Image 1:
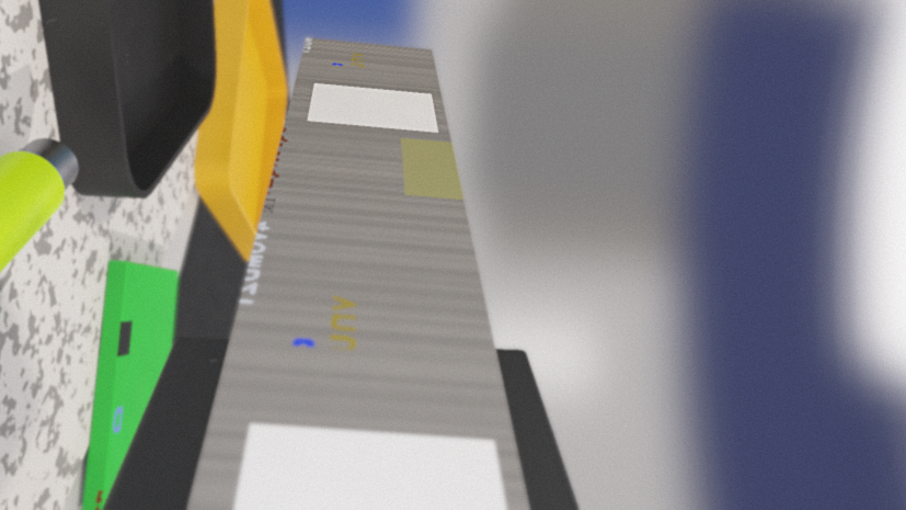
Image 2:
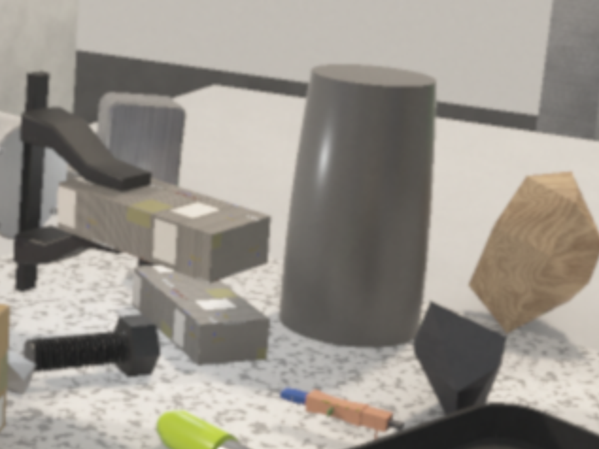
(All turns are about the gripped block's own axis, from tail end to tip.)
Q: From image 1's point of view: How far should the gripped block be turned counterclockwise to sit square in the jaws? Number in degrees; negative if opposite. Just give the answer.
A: 3.2
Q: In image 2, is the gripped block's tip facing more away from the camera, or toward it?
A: toward
